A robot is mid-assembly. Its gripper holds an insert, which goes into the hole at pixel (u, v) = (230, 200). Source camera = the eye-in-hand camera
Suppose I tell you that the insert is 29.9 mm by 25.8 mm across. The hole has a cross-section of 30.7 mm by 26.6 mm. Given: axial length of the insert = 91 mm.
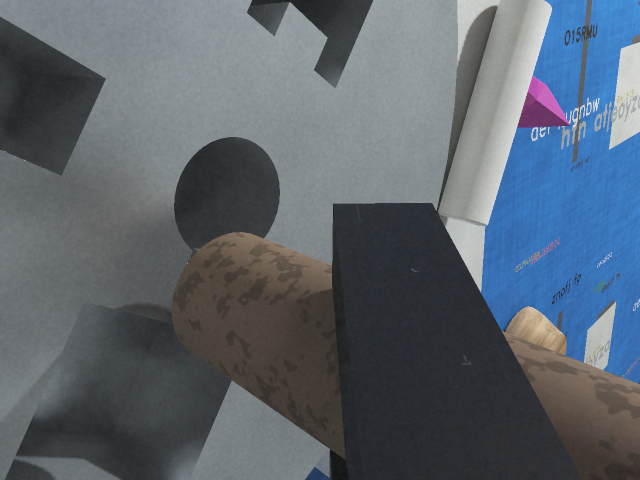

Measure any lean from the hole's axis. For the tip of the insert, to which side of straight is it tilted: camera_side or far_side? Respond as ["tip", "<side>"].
["tip", "camera_side"]
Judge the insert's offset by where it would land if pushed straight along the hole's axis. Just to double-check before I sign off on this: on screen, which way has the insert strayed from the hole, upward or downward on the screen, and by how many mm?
Downward, 17.9 mm
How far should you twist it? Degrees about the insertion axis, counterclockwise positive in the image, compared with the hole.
-36.6
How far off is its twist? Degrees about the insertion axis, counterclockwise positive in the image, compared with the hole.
+36.6
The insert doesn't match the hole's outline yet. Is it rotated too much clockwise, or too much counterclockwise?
It's rotated too much counterclockwise.
